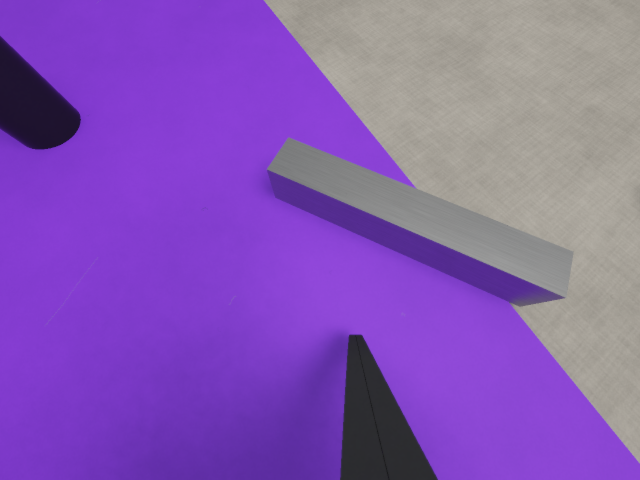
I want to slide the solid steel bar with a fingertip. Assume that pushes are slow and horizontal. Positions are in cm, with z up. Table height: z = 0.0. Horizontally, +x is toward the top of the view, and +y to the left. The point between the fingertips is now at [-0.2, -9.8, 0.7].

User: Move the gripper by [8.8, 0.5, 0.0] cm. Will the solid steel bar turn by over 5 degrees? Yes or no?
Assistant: Yes

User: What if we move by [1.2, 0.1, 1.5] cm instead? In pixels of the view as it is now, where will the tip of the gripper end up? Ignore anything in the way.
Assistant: [354, 307]

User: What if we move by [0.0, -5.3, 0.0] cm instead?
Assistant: [481, 341]

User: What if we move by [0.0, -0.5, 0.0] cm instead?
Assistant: [365, 341]
